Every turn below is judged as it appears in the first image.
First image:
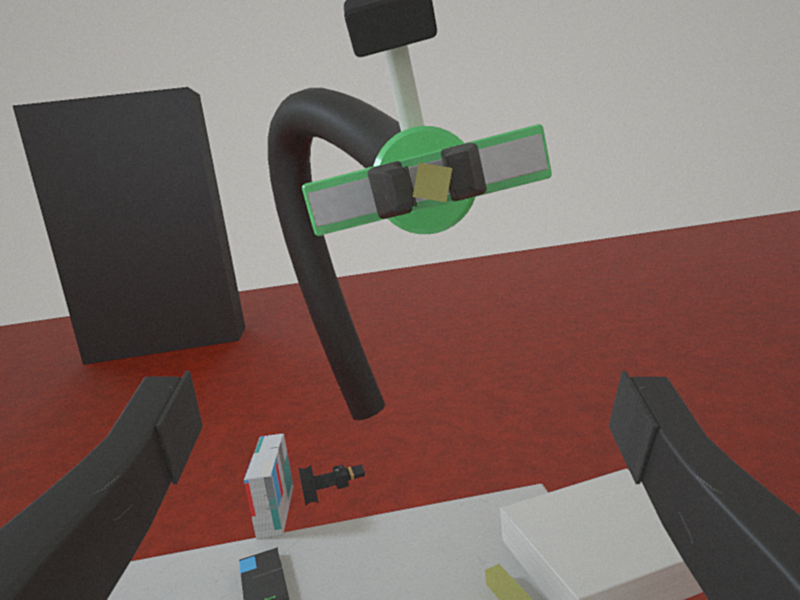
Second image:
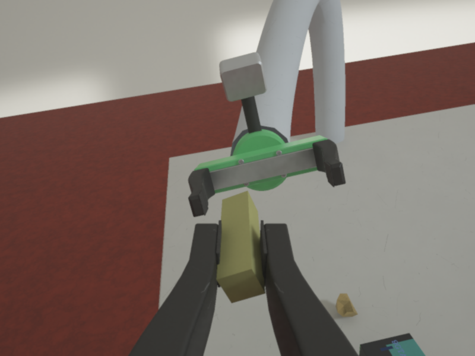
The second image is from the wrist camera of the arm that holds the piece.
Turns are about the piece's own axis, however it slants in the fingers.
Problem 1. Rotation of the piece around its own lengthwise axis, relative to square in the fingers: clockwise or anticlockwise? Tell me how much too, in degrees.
23 deg clockwise
